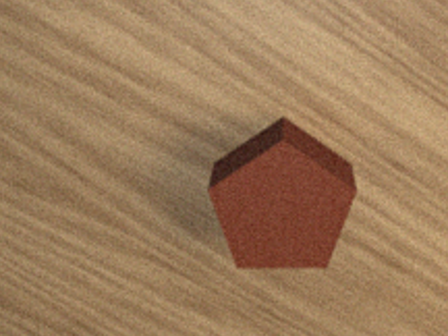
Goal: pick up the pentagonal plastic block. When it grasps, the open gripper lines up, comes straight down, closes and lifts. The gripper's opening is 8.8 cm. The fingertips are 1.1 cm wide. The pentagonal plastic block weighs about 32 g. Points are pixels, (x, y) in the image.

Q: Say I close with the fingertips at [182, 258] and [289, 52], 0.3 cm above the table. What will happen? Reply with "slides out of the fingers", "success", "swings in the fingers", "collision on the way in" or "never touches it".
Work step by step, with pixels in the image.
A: Way in: clear.
The fingers overlap it by 1.9 cm from their tips.
They meet a corner or a slope.
That's too steep for friction to hold.
Answer: slides out of the fingers
